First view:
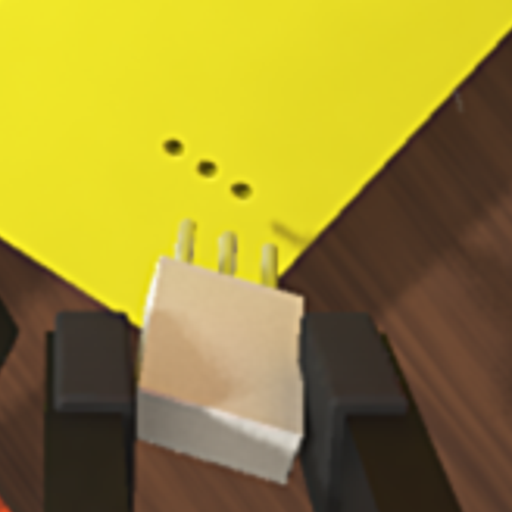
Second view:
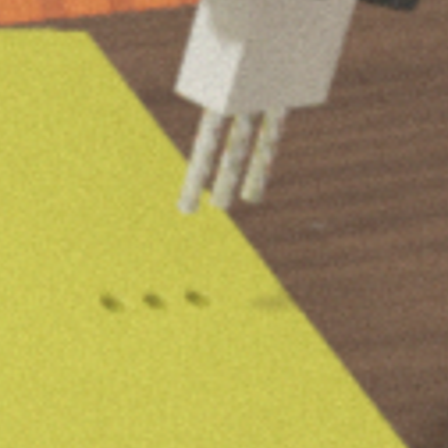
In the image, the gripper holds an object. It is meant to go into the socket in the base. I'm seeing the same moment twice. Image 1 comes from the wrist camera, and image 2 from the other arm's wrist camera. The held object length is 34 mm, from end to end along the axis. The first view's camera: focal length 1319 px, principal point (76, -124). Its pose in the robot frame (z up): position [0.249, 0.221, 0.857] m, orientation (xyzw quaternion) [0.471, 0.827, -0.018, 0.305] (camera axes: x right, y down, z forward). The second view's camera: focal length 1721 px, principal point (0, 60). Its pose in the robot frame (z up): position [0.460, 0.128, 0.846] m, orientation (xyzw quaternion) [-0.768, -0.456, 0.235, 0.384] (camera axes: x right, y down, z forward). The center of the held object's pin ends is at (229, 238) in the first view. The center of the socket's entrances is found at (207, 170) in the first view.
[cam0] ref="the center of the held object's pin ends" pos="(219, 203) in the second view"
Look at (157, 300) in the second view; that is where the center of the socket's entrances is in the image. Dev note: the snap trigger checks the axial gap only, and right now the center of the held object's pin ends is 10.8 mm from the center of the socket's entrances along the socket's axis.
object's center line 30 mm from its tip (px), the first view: (214, 410)
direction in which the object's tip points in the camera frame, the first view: [0.16, -0.31, 0.94]
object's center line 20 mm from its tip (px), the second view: (274, 19)
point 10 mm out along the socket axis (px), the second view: (187, 222)
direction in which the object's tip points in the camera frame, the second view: [-0.23, 0.92, 0.31]
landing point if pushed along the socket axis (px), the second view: (187, 286)
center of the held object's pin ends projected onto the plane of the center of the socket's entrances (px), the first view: (245, 181)
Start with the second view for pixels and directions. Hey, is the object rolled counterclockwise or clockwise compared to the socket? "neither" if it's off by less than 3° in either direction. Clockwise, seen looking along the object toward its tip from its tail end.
counterclockwise
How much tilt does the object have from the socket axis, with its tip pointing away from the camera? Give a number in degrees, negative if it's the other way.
-10.5
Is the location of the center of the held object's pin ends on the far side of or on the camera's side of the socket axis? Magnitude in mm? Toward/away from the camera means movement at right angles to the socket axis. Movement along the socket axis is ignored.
far side, 4.4 mm
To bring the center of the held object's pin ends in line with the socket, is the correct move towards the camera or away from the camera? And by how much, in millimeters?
towards, 4.4 mm
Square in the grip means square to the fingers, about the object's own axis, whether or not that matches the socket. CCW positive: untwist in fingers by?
+12.3°
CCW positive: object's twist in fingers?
-12.3°
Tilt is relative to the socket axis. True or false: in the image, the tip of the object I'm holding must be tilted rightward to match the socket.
False
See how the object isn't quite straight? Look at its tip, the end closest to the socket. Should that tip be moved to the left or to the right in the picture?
Left
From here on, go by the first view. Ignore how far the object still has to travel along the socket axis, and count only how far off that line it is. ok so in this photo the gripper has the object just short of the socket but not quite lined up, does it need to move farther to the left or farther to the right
farther to the left
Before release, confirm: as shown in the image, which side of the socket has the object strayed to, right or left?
Right
